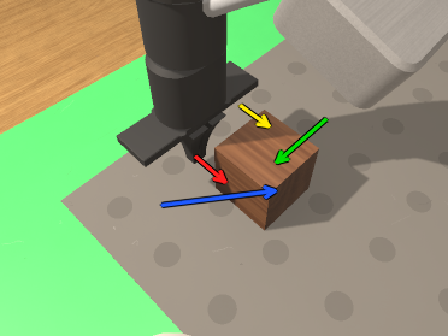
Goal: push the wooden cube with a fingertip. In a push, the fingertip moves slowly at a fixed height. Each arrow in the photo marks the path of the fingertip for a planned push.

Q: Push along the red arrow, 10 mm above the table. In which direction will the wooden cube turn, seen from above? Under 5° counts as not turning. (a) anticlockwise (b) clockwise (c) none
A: a
